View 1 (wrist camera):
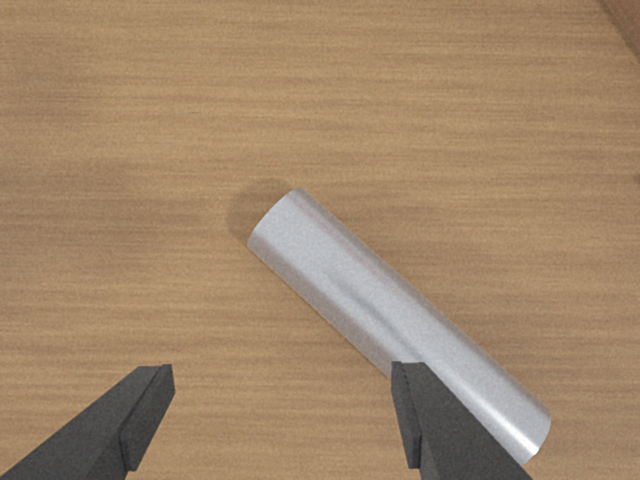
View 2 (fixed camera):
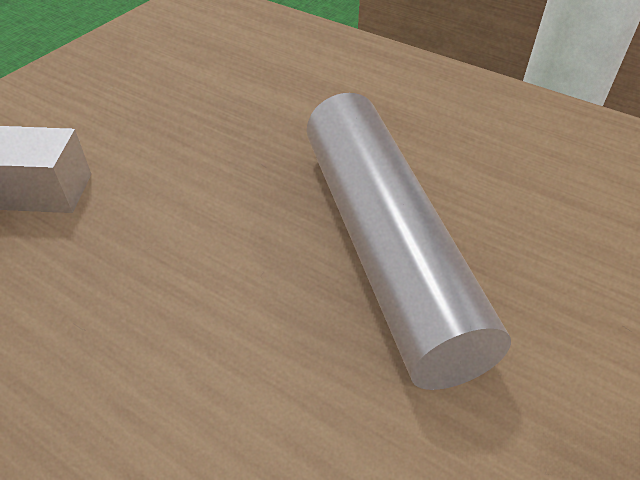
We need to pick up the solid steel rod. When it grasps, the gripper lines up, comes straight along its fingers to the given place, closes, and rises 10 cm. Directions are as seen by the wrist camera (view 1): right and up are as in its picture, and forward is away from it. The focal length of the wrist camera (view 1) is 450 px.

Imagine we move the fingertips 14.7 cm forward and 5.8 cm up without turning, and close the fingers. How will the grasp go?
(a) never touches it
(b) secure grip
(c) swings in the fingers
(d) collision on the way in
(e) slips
e

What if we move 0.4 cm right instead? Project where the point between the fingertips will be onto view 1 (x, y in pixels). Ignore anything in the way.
(301, 374)

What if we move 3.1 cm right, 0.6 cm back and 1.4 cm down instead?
(435, 454)

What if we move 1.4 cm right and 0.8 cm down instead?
(349, 412)

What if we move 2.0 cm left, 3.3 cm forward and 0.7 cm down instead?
(223, 366)
